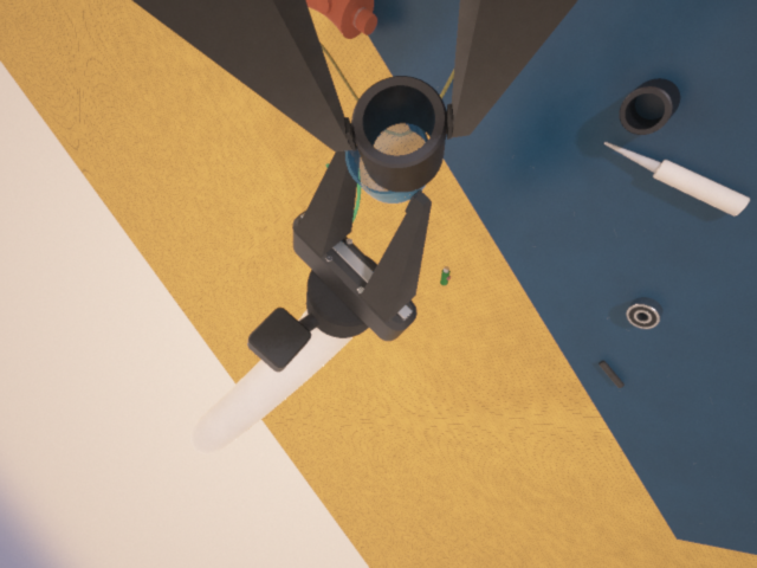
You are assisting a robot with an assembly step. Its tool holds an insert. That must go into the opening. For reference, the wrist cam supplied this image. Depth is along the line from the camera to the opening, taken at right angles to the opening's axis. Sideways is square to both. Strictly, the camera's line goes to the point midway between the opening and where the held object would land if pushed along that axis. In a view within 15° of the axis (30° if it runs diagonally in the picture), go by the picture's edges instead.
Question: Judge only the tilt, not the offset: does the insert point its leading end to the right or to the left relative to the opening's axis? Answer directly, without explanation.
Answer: Left
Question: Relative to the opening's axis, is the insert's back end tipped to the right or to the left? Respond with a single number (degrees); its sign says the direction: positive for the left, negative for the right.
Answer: -6
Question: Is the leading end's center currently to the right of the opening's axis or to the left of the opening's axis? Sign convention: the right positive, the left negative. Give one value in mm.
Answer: +6
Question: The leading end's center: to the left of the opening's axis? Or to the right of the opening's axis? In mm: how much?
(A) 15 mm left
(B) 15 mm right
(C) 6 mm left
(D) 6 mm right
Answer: D
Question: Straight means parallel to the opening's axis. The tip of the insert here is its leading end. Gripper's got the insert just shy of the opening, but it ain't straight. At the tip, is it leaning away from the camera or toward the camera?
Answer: Toward
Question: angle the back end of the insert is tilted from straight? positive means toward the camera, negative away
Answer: -4°
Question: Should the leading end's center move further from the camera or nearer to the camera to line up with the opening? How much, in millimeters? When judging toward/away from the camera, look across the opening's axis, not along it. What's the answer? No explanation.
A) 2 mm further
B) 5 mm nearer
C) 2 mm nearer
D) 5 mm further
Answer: D
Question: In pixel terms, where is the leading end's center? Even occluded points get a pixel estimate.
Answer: [402, 152]
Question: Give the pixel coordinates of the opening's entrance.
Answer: [386, 151]
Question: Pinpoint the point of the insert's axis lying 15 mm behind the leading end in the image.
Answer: [400, 137]
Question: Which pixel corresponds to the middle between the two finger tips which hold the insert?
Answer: [400, 137]
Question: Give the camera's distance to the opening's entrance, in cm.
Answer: 19.7 cm
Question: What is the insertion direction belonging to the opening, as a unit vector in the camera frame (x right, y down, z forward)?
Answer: [0.17, -0.01, 0.98]
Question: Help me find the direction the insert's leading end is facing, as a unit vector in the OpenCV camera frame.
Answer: [0.11, 0.09, 0.99]
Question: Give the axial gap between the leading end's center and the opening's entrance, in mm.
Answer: 4 mm
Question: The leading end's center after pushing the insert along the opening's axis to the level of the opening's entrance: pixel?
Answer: [404, 155]
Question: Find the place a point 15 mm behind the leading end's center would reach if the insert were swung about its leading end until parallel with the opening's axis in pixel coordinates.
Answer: [398, 141]
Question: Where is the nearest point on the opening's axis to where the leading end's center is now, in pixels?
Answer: [384, 148]
